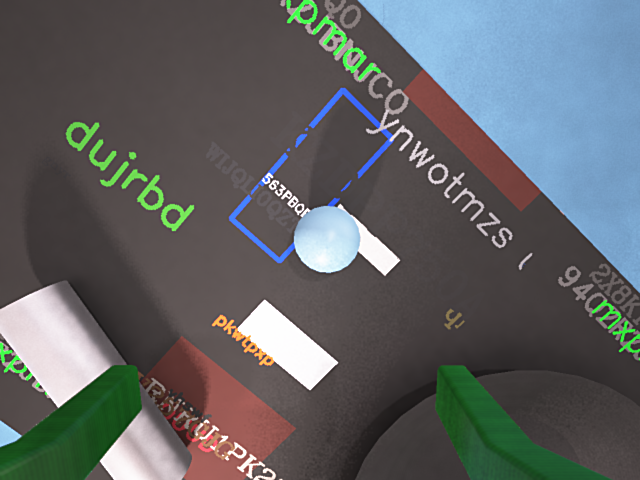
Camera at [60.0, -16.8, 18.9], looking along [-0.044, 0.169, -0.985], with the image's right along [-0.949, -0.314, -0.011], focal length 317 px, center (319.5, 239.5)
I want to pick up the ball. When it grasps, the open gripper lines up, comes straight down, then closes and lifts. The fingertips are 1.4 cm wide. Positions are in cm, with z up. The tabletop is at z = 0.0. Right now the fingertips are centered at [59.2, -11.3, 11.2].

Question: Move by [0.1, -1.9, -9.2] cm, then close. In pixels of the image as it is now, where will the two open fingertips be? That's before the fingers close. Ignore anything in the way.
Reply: [240, 251] and [387, 251]

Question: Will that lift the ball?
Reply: Yes
